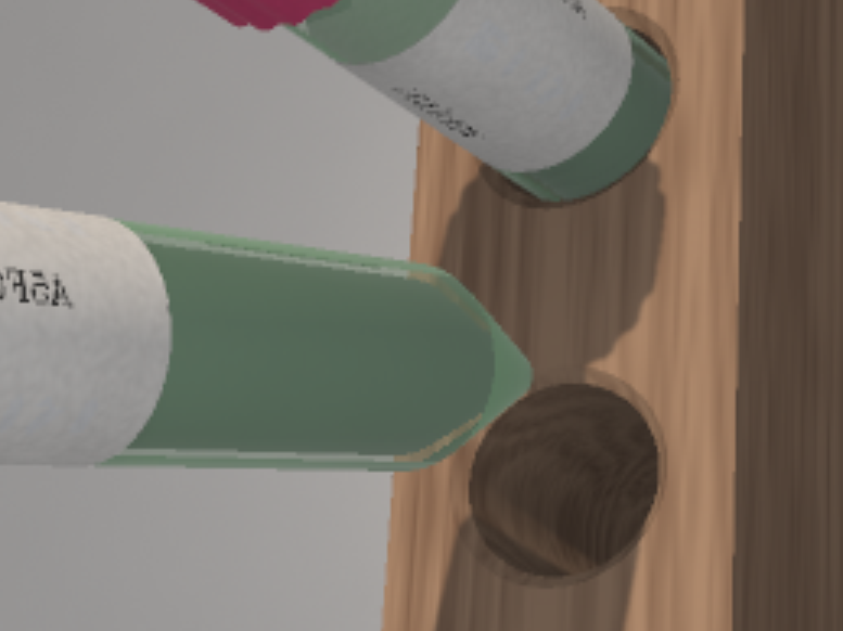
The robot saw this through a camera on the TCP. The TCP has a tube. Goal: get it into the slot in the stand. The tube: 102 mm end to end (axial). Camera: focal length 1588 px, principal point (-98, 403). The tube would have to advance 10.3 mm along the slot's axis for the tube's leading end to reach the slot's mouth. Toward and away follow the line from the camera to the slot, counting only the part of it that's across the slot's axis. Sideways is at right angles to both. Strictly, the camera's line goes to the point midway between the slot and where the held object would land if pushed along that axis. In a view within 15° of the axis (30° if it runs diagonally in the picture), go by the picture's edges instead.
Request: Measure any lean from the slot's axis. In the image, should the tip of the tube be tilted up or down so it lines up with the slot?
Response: down

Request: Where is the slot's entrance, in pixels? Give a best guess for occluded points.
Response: (552, 475)

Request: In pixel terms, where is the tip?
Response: (510, 375)

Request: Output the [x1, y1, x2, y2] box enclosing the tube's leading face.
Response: [488, 351, 532, 400]

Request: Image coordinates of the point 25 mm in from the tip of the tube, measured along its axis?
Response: (323, 360)

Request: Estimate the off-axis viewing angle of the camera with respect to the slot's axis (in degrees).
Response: 32

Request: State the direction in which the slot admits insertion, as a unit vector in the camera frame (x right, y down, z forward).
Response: [0.76, 0.27, 0.60]

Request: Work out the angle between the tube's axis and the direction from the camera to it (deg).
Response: 33

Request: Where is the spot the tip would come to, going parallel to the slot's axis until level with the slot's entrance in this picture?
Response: (570, 407)

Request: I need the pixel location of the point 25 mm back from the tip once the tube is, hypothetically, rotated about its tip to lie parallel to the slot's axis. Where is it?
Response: (339, 284)
